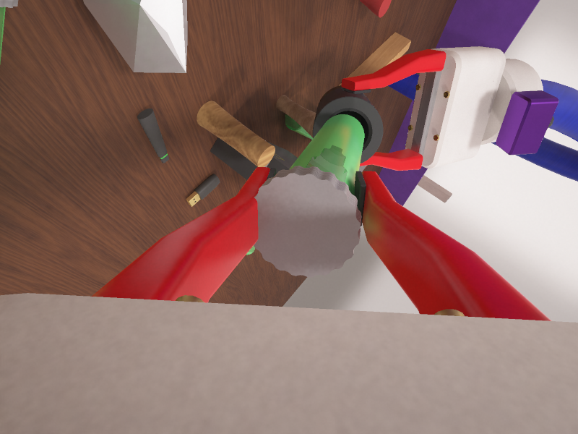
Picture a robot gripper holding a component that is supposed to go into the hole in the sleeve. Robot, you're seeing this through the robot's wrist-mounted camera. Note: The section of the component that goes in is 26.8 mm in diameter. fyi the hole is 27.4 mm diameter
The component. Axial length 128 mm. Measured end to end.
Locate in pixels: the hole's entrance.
x=347, y=133
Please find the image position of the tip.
x=342, y=136
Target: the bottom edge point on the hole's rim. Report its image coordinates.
x=346, y=153
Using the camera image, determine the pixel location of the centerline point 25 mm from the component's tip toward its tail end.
x=338, y=145
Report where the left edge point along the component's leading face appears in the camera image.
x=323, y=135
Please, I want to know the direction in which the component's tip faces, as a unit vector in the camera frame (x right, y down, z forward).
[0.21, -0.40, 0.89]
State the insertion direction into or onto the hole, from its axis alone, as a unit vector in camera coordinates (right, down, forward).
[0.09, -0.42, 0.90]
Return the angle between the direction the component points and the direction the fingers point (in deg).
9°
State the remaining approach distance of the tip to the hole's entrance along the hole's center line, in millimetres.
Can't tell exactly from nearly end-on: about 0 to 22 mm. A look from the side would settle it.
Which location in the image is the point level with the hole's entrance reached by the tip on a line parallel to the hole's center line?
x=342, y=133
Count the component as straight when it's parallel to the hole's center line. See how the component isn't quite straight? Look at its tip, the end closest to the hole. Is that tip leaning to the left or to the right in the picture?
Right
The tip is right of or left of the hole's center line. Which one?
Left
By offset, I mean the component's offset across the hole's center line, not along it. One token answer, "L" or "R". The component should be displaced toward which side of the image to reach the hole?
R
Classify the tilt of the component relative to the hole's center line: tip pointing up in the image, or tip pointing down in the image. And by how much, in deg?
Down, 1°
